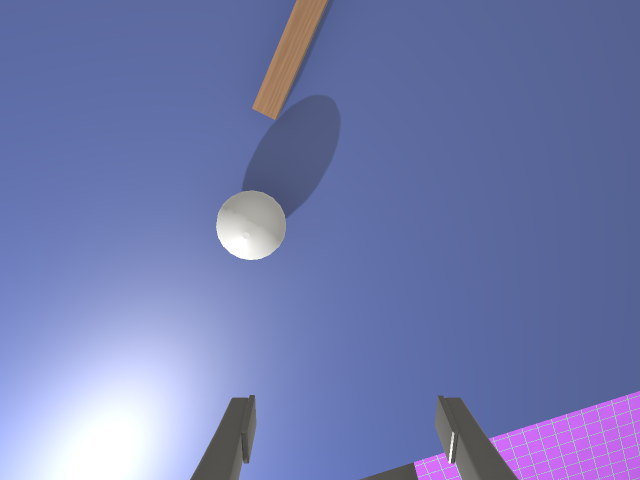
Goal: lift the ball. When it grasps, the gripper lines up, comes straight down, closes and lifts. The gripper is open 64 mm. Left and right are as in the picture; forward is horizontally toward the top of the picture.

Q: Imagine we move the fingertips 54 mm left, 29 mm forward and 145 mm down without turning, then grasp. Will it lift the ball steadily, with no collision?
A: Yes.

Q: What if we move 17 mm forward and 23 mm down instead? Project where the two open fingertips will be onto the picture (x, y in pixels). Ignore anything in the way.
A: (262, 333) and (424, 333)

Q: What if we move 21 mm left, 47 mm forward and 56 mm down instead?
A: (221, 237) and (363, 237)
